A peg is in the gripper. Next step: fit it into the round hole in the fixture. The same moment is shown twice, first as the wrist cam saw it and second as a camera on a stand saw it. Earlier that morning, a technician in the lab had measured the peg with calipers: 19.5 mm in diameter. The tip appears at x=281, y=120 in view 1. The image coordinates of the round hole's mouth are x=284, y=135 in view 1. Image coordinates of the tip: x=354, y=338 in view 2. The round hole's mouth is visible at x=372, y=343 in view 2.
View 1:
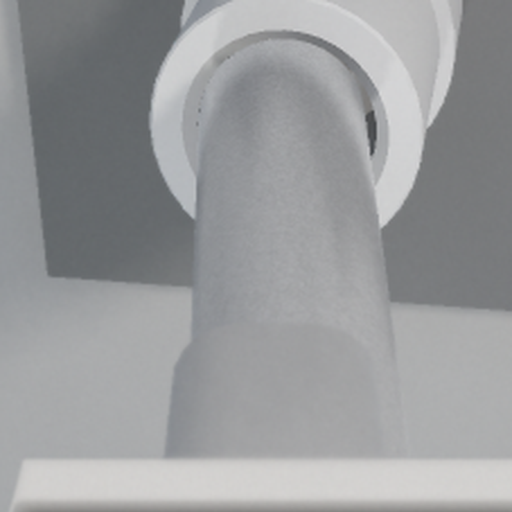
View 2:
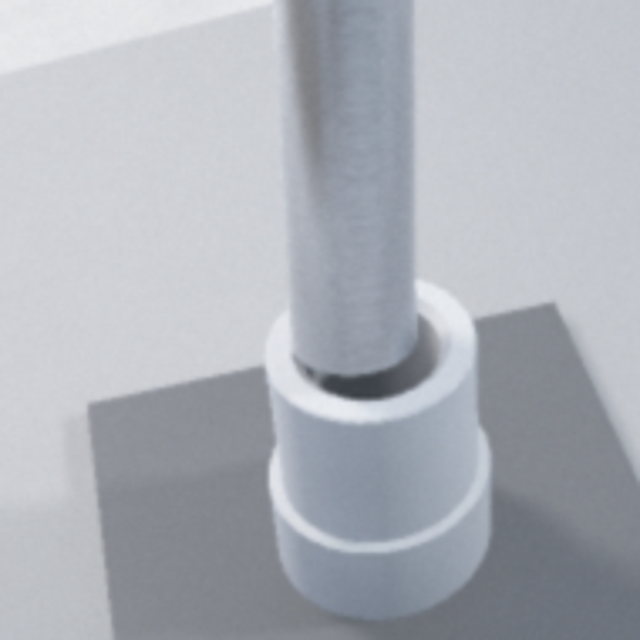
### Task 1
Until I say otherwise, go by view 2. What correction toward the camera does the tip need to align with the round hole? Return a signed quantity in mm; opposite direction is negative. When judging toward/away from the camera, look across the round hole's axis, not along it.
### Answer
-1
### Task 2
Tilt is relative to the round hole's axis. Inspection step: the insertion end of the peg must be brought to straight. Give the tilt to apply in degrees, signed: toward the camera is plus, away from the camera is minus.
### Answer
-10°
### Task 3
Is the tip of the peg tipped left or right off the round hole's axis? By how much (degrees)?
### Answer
Left, 2°
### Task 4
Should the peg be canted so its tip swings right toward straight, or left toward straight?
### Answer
Right
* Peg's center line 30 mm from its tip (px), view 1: x=288, y=256
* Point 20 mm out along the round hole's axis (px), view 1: x=257, y=209
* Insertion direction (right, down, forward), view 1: [0.15, -0.64, 0.75]
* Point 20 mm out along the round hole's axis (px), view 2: x=365, y=249
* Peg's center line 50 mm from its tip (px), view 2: x=345, y=47
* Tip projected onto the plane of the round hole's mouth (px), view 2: x=355, y=347
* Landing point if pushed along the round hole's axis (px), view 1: x=284, y=113
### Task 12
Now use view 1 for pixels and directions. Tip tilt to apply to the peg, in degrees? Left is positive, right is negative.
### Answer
-11°
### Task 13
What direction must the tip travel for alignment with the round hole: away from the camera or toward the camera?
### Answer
Away
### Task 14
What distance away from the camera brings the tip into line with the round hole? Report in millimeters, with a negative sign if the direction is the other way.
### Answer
3
